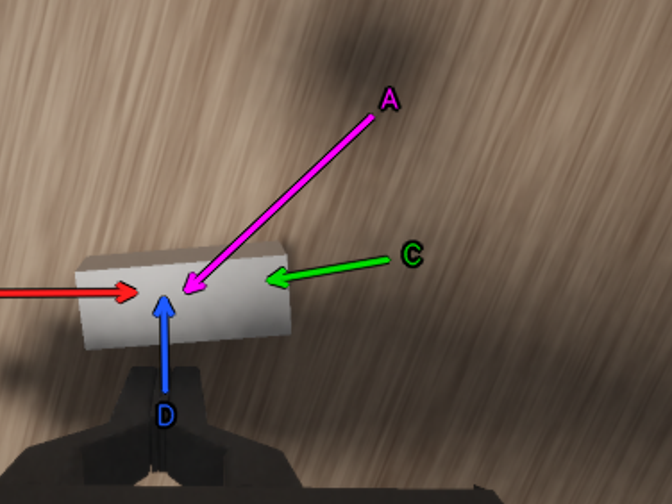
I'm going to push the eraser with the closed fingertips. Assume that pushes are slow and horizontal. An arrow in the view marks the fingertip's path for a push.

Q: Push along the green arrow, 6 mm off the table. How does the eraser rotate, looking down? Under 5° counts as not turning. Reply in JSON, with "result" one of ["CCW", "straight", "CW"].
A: {"result": "straight"}
